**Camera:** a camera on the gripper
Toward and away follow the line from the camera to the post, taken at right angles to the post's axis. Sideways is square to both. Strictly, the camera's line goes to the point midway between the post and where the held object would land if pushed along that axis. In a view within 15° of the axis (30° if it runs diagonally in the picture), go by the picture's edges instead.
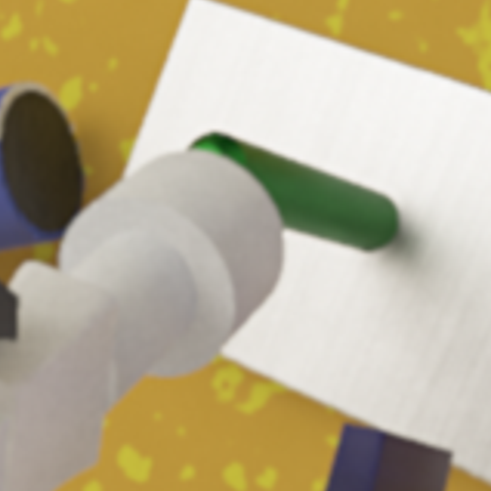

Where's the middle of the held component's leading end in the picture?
(200, 237)
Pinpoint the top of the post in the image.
(203, 166)
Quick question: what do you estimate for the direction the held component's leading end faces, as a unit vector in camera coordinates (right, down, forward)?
[0.52, -0.52, 0.68]
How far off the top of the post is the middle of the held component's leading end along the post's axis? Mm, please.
10 mm
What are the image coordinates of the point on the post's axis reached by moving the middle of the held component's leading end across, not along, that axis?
(163, 152)
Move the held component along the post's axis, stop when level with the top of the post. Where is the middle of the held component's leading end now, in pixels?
(239, 247)
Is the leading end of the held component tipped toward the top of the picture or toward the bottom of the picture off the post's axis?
Up
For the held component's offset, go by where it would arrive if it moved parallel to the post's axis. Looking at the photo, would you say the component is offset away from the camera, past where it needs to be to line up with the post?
No
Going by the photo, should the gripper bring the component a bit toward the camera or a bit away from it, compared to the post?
A bit away from the camera, 8 mm.
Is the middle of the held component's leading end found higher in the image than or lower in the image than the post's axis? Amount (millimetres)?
Lower, 8 mm
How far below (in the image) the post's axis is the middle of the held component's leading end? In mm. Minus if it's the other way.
8
